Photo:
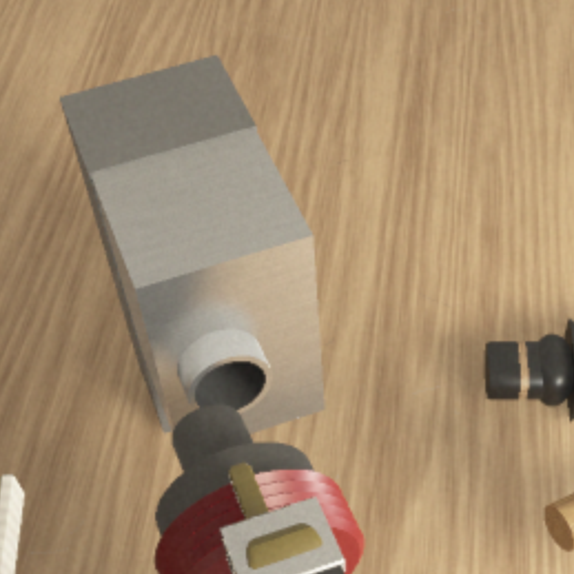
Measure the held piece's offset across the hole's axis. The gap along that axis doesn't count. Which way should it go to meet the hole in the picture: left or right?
Right
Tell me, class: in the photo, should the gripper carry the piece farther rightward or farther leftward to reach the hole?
It should carry it farther rightward.
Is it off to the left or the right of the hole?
left
